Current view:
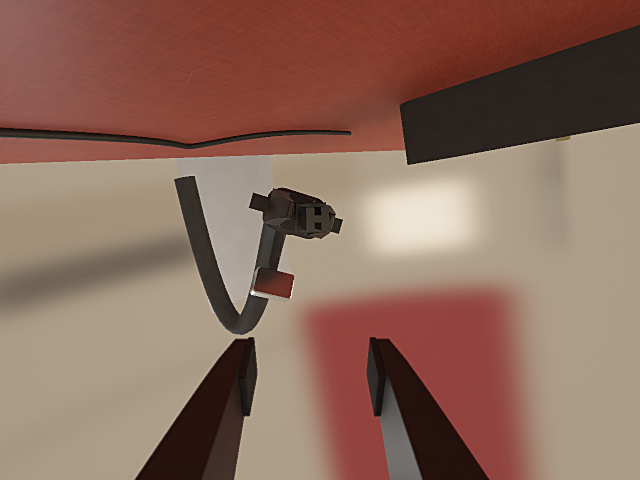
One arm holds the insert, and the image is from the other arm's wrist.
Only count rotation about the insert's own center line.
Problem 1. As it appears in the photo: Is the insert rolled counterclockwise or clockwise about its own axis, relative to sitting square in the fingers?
Counterclockwise
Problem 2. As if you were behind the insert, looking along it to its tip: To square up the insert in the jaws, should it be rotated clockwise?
No
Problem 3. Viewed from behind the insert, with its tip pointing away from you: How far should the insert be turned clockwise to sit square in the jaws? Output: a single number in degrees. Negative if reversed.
-18
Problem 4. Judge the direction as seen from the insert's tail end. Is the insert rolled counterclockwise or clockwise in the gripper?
Clockwise
